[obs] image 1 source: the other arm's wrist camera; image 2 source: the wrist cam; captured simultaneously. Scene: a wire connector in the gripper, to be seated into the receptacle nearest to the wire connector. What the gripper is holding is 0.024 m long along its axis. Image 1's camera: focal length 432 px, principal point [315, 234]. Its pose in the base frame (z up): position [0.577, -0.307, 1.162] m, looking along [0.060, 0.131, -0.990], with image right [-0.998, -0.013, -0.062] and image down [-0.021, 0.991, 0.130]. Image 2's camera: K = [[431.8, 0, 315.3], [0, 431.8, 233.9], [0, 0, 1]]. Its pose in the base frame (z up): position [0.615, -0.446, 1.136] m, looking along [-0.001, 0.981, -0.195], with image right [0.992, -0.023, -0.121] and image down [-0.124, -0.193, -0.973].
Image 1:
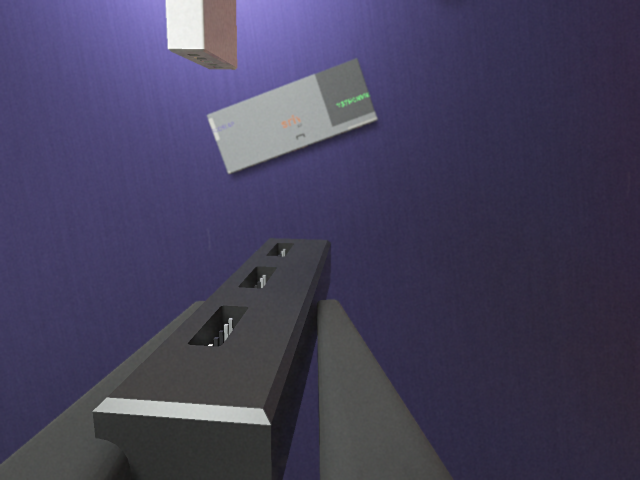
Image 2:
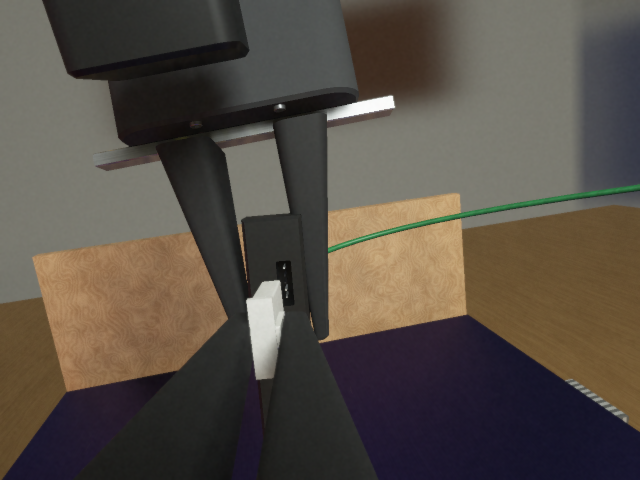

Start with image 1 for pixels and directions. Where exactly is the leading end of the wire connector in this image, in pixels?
[206, 61]
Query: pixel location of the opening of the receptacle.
[221, 323]
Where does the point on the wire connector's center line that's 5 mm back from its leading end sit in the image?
[205, 28]
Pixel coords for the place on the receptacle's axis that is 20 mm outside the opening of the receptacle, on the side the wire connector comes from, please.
[217, 219]
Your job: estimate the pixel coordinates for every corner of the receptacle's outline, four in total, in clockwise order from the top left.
[221, 305], [249, 306], [220, 346], [186, 344]
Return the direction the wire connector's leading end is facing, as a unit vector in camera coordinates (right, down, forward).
[-0.03, 0.97, 0.23]
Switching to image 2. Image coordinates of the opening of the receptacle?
[285, 283]
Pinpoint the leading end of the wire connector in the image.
[274, 310]
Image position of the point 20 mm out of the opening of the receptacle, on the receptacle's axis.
[282, 297]
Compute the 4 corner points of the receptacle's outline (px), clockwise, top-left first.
[275, 261], [290, 260], [294, 305], [279, 306]
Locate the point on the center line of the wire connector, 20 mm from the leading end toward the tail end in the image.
[266, 333]
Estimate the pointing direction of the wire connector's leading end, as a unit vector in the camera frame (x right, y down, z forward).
[0.01, -0.10, 0.99]
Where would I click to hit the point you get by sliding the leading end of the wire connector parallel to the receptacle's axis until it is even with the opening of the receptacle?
[283, 276]
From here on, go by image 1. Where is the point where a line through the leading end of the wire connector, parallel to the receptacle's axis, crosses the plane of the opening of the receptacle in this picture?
[217, 330]
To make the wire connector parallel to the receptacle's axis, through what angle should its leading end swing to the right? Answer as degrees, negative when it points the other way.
0.6
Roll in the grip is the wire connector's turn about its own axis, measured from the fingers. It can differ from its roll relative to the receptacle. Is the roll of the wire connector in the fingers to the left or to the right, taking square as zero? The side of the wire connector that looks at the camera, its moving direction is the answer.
Right
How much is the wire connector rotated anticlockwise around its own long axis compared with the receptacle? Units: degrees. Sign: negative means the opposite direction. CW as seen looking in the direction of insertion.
1.4
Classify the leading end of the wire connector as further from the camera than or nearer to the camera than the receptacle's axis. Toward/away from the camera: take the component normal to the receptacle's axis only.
Nearer
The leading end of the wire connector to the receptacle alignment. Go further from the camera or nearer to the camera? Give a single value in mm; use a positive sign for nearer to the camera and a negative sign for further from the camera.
-3.1
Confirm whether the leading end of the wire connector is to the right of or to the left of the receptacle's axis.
Left
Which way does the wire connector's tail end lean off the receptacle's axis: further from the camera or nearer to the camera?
Nearer
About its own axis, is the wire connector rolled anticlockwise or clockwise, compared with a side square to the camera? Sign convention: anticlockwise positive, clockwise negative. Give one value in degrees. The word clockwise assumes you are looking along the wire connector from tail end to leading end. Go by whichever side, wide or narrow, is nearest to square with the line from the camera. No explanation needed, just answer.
-18.3
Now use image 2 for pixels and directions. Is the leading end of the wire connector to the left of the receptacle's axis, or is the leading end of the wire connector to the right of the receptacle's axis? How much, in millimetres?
Left, 0.6 mm
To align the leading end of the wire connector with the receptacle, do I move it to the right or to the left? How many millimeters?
Right, 0.6 mm
